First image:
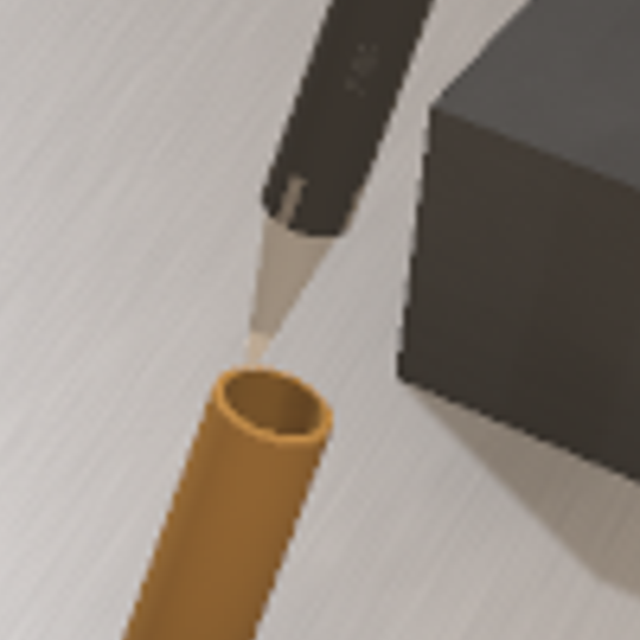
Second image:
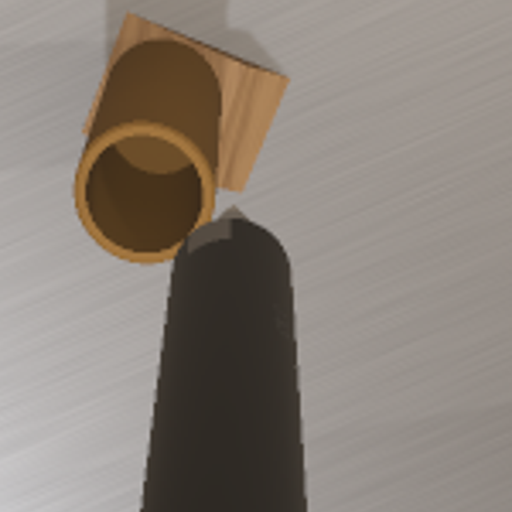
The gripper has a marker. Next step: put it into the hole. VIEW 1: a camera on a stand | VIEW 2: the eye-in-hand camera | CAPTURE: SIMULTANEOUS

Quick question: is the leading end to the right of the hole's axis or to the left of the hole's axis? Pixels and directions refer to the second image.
Right

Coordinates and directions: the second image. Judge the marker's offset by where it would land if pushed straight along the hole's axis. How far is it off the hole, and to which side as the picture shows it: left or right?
10 mm to the right

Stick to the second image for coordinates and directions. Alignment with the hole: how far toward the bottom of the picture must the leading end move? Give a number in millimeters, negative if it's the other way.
1

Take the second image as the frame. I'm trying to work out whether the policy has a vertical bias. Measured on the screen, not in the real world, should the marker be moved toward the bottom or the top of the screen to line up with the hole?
Bottom
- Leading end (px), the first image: (249, 367)
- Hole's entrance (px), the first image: (274, 403)
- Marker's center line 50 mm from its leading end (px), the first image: (366, 42)
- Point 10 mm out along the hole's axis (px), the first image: (296, 341)
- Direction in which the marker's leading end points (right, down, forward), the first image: [-0.20, 0.85, 0.49]
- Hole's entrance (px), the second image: (144, 195)
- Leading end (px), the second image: (233, 210)
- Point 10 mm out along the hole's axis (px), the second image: (139, 218)
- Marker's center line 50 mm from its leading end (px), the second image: (228, 365)
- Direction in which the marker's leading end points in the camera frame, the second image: [-0.03, -0.50, 0.87]
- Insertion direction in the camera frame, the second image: [-0.03, -0.50, 0.87]
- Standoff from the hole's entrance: 10 mm
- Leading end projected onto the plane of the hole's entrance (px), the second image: (234, 188)
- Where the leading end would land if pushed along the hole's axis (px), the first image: (227, 428)

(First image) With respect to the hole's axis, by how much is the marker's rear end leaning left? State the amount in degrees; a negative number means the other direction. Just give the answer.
0
